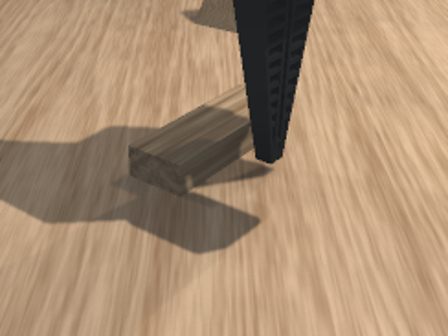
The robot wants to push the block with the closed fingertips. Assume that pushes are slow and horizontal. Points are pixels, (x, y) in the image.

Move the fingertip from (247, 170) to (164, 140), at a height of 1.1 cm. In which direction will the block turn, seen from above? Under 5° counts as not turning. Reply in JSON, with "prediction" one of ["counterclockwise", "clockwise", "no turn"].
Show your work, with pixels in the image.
In the image, it goes mostly left.
The center of mass is at (213, 135).
The push's line passes below the center of mass.
Pushing left, below the center of mass, turns it clockwise.
Answer: {"prediction": "clockwise"}
